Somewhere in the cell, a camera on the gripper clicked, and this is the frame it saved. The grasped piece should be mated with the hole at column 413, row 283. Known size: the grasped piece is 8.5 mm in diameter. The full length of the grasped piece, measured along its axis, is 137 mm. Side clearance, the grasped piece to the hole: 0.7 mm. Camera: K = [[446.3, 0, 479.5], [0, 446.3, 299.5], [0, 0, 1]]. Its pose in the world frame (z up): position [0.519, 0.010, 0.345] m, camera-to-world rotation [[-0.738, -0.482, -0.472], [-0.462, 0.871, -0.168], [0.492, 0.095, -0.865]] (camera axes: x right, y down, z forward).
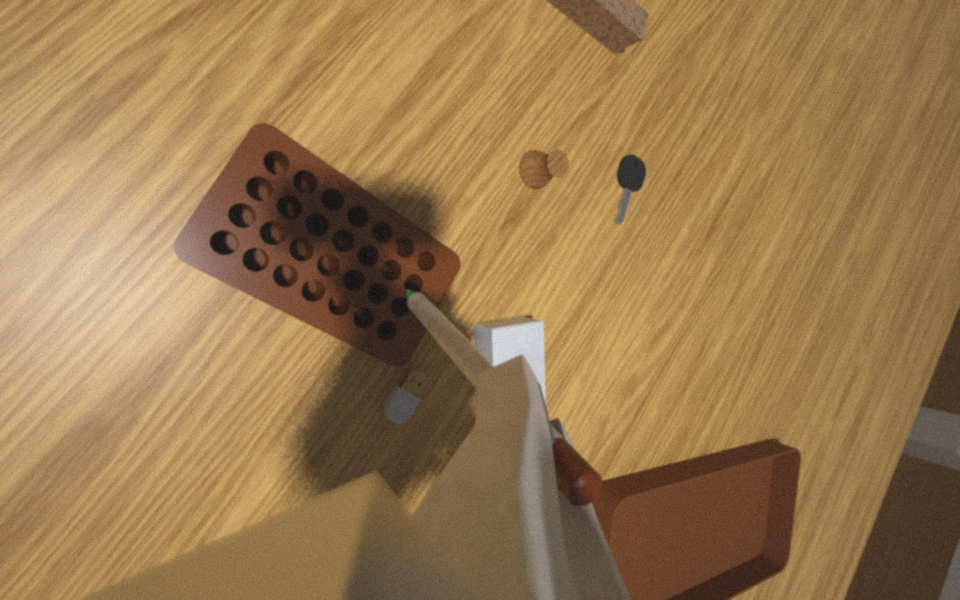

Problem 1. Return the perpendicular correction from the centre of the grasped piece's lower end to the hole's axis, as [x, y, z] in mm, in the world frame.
[-4.3, -5.4, 0.0]
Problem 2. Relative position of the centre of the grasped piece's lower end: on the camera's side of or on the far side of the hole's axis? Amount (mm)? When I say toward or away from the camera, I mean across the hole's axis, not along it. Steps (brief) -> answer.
Leading end at (406, 290), hole at (413, 283)
Gap along the axis ≈ 8.1 mm
Pushed straight in, it lands at (400, 289)
Its miss has a component of 11.4 px towards the camera
Scale that way ≈ 1.95 px/mm
Offset = 11.4 / 1.95 = 5.8 mm
Answer: 5.8 mm to the camera's side
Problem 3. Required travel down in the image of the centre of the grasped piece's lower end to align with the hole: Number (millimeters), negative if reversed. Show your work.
Leading end at (406, 290), hole at (413, 283)
Gap along the axis ≈ 8.1 mm
Pushed straight in, it lands at (400, 289)
Its miss has a component of 7.4 px down in the image
Scale that way ≈ 2.05 px/mm
Offset = 7.4 / 2.05 = 3.6 mm
Answer: -3.6
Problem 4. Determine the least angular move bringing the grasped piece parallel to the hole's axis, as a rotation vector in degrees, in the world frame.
[13, 3, 0]
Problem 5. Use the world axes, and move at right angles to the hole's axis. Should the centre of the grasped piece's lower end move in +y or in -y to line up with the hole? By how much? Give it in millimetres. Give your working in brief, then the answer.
Move down in the image ≈ -3.6 mm, along [-0.33, 0.94, 0.00]
Move away from the camera ≈ 5.9 mm, along [-0.94, -0.33, 0.00]
y: -3.6 × 0.94 + 5.9 × -0.33 = -5.3 mm
Answer: 5.3 mm -y
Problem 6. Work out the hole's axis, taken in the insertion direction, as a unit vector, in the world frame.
[0.00, 0.00, -1.00]
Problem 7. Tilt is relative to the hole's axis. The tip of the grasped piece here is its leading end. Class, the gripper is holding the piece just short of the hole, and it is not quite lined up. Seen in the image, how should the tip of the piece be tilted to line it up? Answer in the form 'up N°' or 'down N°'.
down 14°
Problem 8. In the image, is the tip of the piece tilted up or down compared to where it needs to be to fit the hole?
up
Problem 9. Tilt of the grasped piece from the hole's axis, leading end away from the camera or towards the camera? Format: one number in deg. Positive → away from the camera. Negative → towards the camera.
1
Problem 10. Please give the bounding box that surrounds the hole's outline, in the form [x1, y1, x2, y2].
[403, 273, 422, 293]
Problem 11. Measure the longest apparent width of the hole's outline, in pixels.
20
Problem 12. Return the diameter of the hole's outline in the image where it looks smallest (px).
19
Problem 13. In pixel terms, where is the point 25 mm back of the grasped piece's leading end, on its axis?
(423, 308)
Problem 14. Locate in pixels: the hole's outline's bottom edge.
(411, 293)
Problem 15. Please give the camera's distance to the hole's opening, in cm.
22.1 cm
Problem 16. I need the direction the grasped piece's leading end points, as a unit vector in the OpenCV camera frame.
[-0.41, -0.32, 0.85]
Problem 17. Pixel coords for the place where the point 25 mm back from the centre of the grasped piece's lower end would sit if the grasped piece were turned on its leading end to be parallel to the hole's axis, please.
(427, 294)
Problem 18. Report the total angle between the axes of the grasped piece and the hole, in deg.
14
